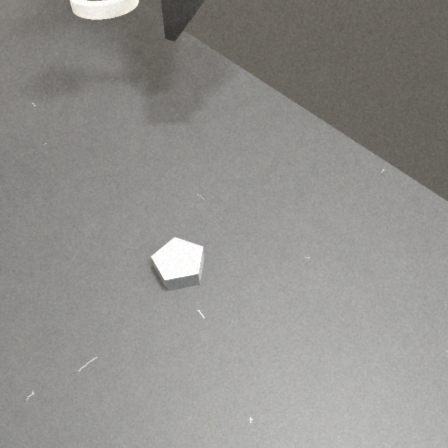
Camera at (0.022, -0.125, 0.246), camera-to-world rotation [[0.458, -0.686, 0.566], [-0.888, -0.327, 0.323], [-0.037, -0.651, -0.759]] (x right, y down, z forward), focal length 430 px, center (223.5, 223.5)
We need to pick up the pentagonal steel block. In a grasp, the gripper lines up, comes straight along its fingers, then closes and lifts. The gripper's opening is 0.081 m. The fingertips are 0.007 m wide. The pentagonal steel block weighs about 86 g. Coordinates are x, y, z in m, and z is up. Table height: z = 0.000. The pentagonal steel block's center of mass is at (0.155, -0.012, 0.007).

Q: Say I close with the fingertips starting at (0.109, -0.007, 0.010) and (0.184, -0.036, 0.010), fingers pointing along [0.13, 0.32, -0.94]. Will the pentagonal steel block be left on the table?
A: Yes.
